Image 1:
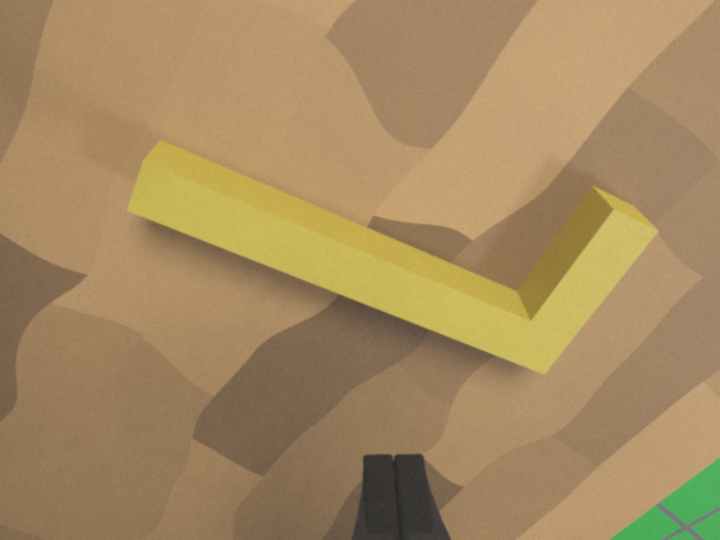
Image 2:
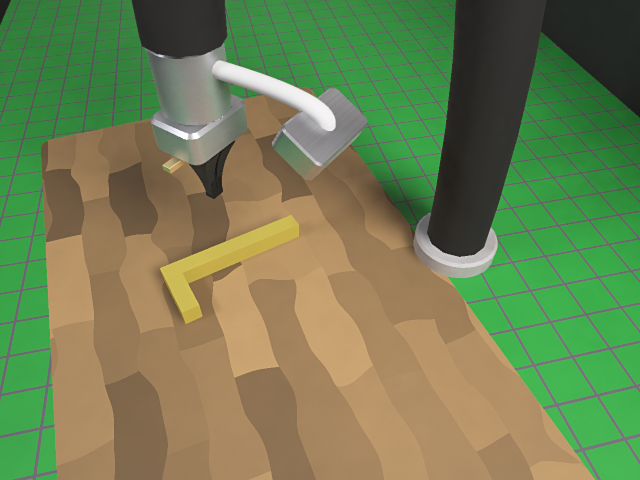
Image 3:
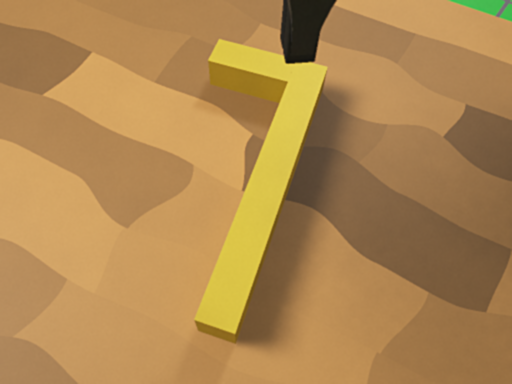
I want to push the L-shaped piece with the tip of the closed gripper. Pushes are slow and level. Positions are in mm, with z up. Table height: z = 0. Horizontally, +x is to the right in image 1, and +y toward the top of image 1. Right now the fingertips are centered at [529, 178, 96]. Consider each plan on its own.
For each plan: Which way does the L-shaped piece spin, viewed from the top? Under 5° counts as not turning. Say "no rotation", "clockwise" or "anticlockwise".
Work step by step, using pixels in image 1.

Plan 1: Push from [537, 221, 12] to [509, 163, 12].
Center of mass: [415, 264]
Path: [402, 166] to [320, 318]
Looking along the push, its line passes 21 mm right of the center of mass.
Pushing on the right turns it counterclockwise.
Answer: anticlockwise

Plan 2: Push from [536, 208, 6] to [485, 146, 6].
Center of mass: [415, 264]
Path: [398, 197] to [258, 347]
Looking along the push, its line passes 20 mm right of the center of mass.
Pushing on the right turns it counterclockwise.
Answer: anticlockwise

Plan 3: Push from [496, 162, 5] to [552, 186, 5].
Center of mass: [415, 264]
Path: [286, 310] to [439, 252]
Looking along the push, its line passes 2 mm right of the center of mass.
That leaves almost no lever to turn it.
Answer: no rotation

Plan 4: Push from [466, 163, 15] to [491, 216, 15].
Center of mass: [415, 264]
Path: [198, 324] to [256, 186]
Looking along the push, its line passes 60 mm left of the center of mass.
Pushing on the left turns it clockwise.
Answer: clockwise

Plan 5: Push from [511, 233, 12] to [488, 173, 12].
Center of mass: [415, 264]
Path: [318, 129] to [259, 297]
Looking along the push, its line passes 47 mm right of the center of mass.
Pushing on the right turns it counterclockwise.
Answer: anticlockwise

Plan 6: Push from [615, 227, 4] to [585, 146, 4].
Center of mass: [415, 264]
Path: [641, 137] to [518, 341]
Looking along the push, its line passes 53 mm left of the center of mass.
Pushing on the left turns it clockwise.
Answer: clockwise

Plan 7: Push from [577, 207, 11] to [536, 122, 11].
Center of mass: [415, 264]
Path: [521, 205] to [391, 402]
Looking along the push, its line passes 21 mm left of the center of mass.
Pushing on the left turns it clockwise.
Answer: clockwise

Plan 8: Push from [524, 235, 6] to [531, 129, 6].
Center of mass: [415, 264]
Path: [361, 116] to [379, 380]
Looking along the push, its line passes 15 mm right of the center of mass.
Pushing on the right turns it counterclockwise.
Answer: anticlockwise
